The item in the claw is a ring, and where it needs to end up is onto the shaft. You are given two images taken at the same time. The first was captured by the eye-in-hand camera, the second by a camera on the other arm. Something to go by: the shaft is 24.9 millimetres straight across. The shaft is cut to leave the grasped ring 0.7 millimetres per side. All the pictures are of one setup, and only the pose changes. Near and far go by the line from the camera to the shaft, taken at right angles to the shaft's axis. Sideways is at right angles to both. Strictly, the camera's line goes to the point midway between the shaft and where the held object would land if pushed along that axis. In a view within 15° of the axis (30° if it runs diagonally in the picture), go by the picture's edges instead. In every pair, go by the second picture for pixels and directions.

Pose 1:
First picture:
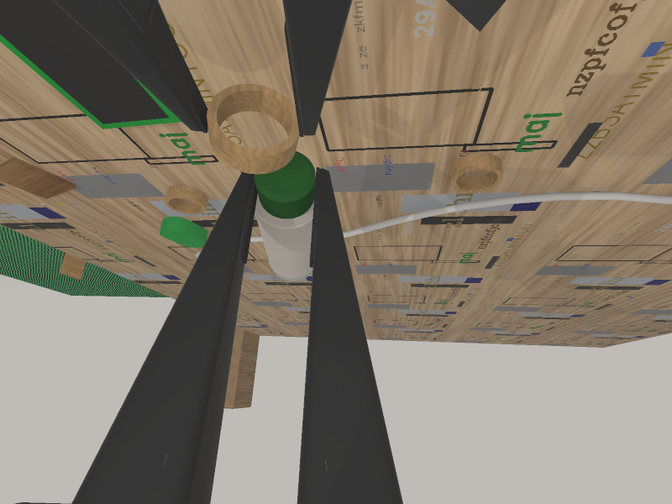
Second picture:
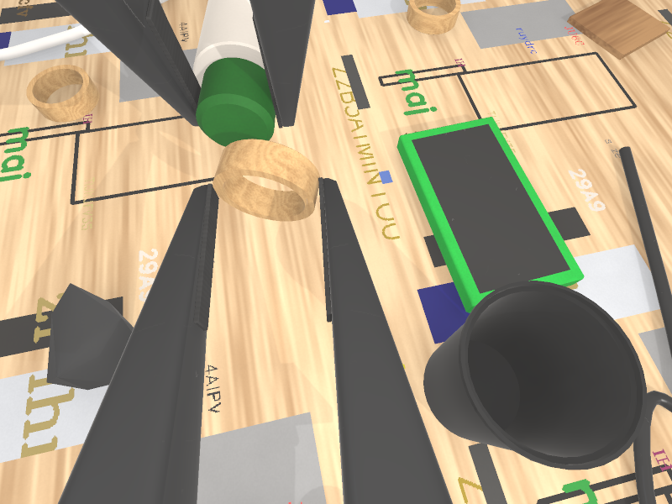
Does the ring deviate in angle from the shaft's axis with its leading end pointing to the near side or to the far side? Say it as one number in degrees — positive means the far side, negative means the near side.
-7
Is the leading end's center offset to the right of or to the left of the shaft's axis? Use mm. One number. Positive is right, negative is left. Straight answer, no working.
13
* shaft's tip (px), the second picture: [235, 128]

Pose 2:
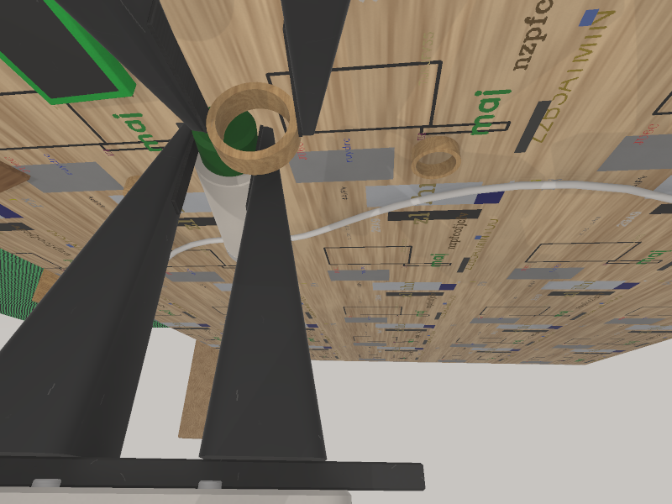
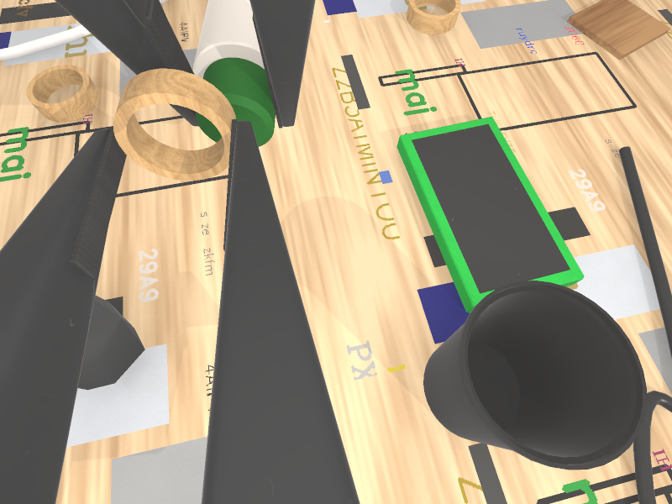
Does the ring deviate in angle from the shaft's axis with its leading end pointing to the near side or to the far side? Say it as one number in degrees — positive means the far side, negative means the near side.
8
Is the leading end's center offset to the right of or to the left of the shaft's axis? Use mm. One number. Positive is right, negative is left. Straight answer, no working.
-16
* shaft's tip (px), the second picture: [235, 128]

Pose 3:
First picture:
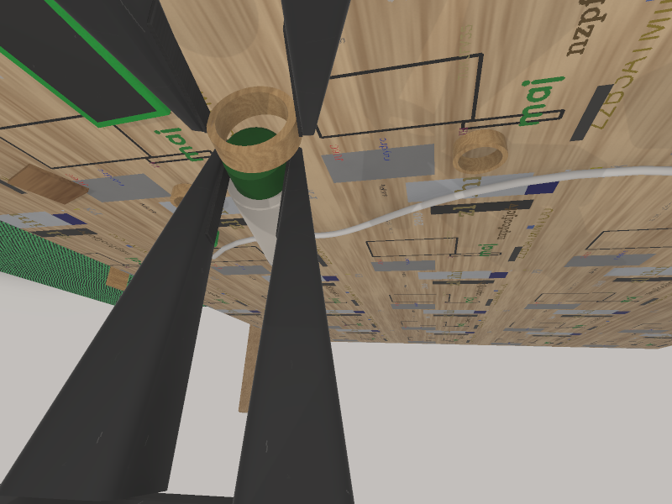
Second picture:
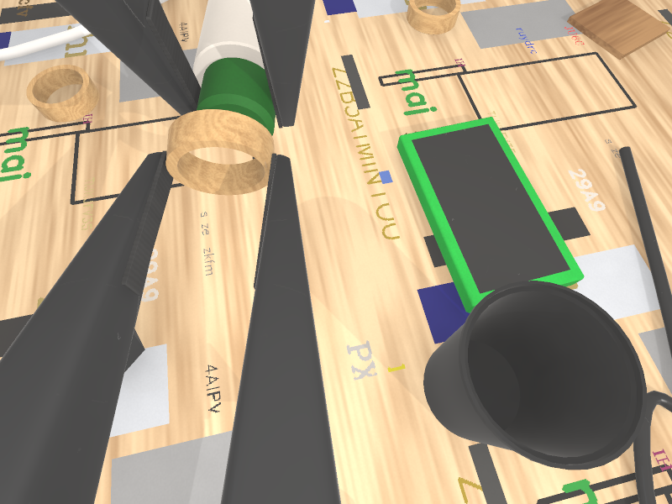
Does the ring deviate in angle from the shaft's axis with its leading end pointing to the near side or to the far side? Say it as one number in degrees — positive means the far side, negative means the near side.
-5
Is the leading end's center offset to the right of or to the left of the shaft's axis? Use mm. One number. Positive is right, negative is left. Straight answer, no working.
-3
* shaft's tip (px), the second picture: [235, 128]

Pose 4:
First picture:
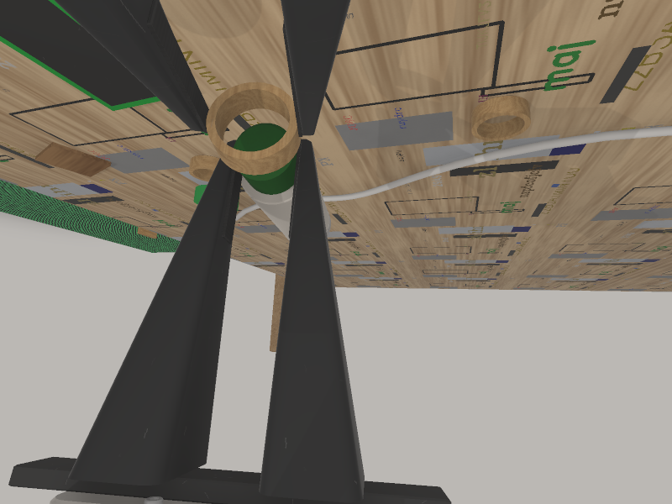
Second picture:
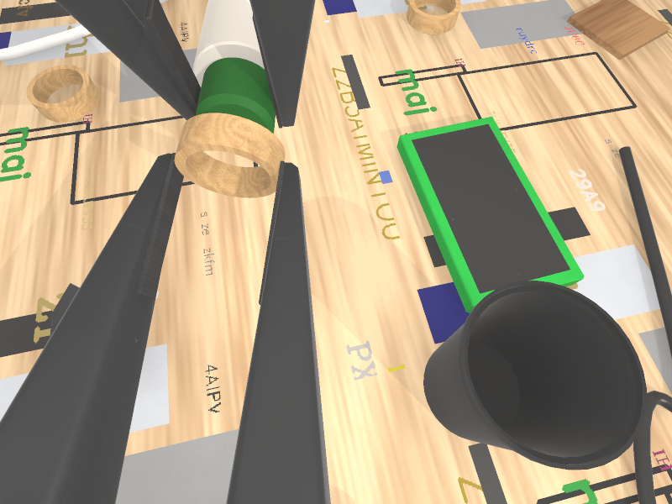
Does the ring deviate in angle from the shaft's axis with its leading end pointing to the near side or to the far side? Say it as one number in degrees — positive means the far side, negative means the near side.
-8
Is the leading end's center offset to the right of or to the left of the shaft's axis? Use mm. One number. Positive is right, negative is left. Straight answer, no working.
1
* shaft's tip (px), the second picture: [235, 128]

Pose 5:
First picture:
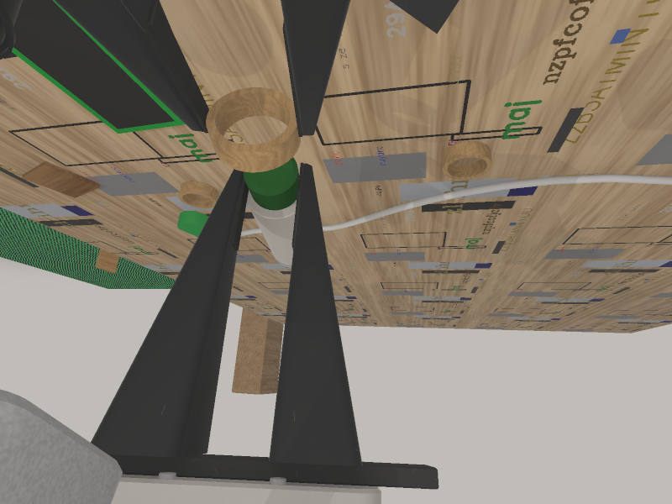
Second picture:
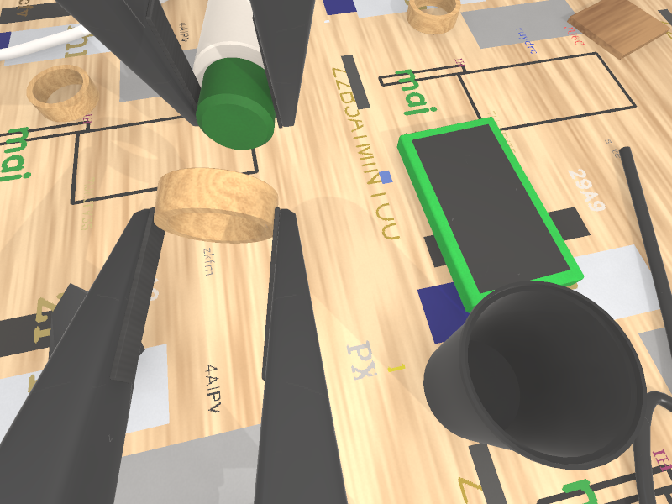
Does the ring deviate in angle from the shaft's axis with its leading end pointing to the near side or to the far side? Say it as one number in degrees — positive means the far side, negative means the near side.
-11
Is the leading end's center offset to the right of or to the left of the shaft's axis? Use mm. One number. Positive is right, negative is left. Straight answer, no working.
-1
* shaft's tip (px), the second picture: [235, 128]
